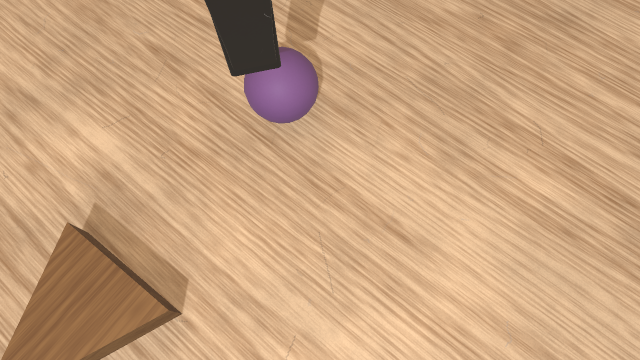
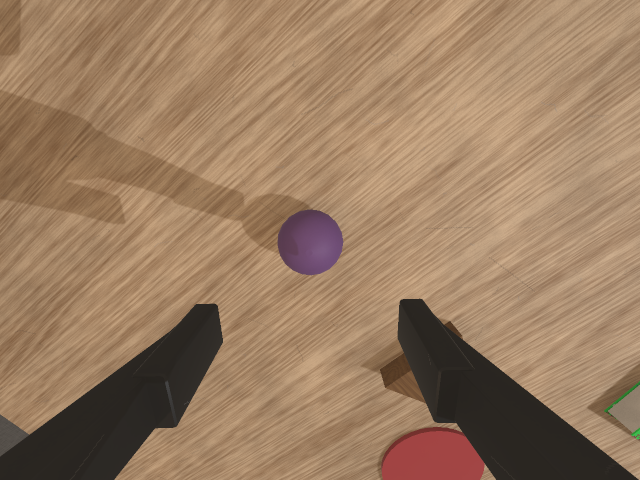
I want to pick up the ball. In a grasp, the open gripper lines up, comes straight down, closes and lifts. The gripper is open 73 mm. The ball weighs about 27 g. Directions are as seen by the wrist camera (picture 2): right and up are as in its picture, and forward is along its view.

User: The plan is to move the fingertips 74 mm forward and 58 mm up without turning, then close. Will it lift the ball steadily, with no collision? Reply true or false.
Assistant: false
